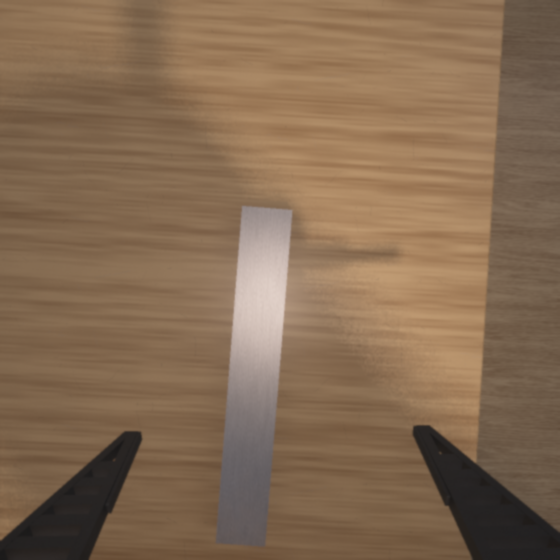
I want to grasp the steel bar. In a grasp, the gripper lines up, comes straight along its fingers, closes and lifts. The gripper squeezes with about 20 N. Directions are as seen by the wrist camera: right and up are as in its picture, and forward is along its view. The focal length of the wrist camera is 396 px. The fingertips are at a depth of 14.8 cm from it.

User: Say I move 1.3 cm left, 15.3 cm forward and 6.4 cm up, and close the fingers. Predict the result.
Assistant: It swings in the fingers, since they grip too far from its center of mass.

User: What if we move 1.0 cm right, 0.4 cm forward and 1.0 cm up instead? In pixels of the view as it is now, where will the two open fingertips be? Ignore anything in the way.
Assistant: (171, 405) and (434, 400)

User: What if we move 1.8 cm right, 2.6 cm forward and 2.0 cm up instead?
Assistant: (204, 367) and (434, 362)

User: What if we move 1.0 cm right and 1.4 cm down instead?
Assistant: (167, 473) and (438, 468)

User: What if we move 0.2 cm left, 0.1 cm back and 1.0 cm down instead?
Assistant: (136, 463) and (408, 457)

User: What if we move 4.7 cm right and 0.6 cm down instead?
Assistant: (269, 451) and (538, 445)

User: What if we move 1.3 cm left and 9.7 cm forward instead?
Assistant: (175, 373) and (338, 370)

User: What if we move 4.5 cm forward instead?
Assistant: (174, 398) and (381, 394)
